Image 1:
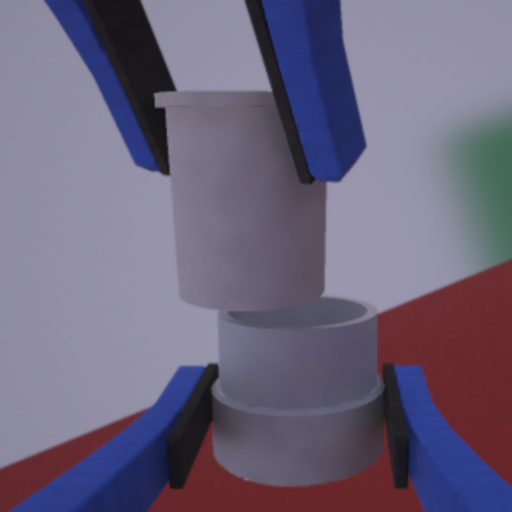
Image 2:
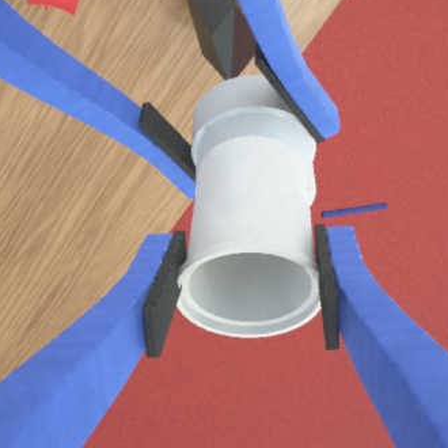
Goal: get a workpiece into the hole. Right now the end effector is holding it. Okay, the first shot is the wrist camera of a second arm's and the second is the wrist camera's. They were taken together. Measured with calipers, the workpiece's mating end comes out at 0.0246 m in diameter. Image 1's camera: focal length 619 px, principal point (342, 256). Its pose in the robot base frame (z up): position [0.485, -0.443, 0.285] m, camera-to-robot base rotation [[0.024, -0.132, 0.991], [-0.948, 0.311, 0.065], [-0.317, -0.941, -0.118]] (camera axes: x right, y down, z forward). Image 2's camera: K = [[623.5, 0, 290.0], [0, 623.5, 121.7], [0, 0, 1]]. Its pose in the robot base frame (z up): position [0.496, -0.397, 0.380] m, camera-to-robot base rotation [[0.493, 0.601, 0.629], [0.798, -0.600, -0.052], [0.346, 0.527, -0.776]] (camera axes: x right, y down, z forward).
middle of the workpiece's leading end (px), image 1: (252, 290)
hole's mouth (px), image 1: (298, 309)
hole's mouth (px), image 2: (256, 194)
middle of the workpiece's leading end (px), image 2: (252, 175)
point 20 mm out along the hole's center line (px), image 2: (259, 261)
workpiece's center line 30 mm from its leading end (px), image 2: (250, 285)
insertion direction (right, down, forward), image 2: [-0.08, -0.69, 0.72]
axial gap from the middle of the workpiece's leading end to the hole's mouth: 6.2 mm
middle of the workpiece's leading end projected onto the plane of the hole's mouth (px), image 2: (252, 156)
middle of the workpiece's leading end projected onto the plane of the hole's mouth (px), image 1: (253, 325)
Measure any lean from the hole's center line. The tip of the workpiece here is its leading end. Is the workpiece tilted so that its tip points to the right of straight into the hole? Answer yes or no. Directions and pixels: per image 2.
yes
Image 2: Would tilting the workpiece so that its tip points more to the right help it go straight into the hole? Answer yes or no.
no
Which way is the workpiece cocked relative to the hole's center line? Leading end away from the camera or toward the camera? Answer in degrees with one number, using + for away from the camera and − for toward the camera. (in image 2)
4
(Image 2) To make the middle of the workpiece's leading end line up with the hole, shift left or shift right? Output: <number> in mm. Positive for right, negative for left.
0.6
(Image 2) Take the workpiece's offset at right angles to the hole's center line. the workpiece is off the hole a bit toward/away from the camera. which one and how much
toward, 14.1 mm
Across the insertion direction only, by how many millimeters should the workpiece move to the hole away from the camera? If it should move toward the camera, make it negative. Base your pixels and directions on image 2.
+14.1 mm
